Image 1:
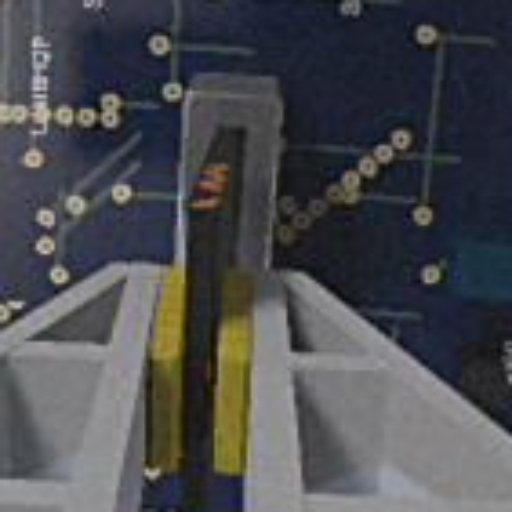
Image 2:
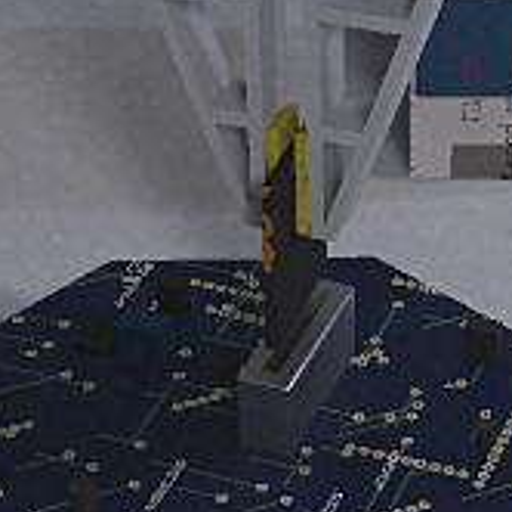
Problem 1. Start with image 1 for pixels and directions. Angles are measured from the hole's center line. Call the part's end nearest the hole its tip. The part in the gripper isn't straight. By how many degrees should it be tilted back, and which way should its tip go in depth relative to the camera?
2°, tip toward the camera

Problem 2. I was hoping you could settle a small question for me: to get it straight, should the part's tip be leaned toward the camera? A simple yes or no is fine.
Yes

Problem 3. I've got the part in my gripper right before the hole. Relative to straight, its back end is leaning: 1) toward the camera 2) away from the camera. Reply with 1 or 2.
1
